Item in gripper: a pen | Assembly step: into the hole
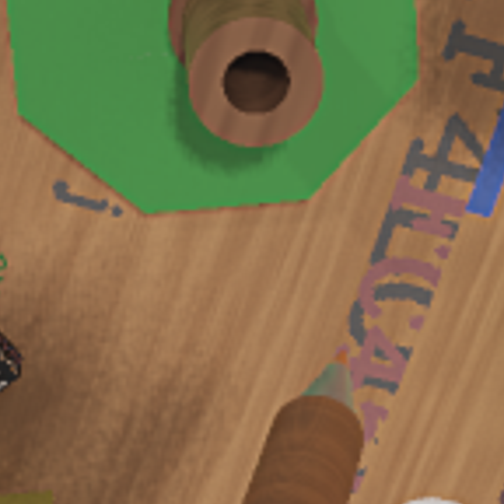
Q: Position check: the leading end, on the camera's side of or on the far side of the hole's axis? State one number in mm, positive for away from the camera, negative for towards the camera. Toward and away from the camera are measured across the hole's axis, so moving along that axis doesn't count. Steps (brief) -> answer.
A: Leading end at [342, 354], hole at [256, 82]
Gap along the axis ≈ 79.7 mm
Pushed straight in, it lands at [279, 96]
Its miss has a component of 18.4 px away from the camera
Scale that way ≈ 7.11 px/mm
Offset = 18.4 / 7.11 = 2.6 mm
So: 2.6
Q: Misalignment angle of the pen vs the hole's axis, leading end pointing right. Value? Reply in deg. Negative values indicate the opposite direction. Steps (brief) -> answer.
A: Leading end at [342, 354]
20 mm back along its center line: [311, 454]
If it were straight, that would be at [367, 454]
The difference has a component of 54.2 px left
At about 11.76 px/mm, that's 54.2 / 11.76 = 4.6 mm
Its rear end leans asin(4.6 / 20) = 13° that way, so its leading end points right
So: 13
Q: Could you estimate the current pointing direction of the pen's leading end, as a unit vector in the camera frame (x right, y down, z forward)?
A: [0.24, -0.22, 0.95]
